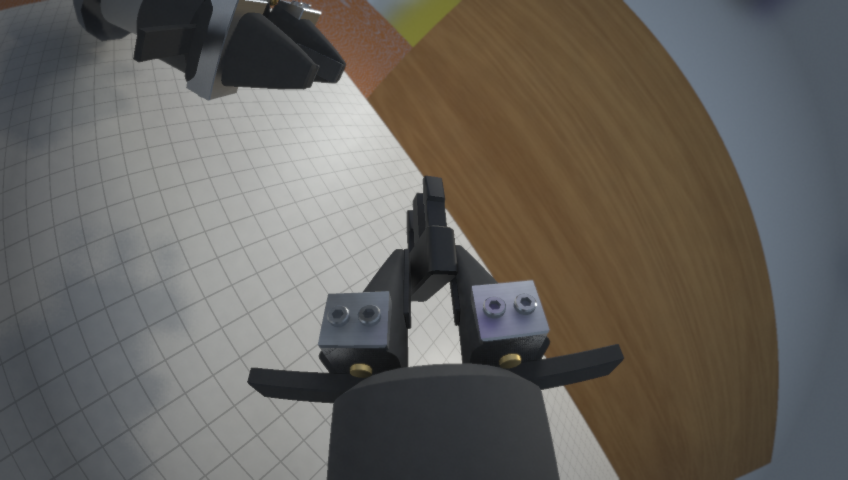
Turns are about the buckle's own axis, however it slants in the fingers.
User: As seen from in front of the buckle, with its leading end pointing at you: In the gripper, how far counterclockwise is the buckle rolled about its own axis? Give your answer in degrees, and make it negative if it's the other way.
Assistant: 19

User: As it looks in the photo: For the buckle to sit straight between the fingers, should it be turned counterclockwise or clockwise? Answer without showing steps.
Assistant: Counterclockwise

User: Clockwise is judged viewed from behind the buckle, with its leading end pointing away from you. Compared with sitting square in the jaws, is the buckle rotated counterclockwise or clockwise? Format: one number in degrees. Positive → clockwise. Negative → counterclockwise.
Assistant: 19
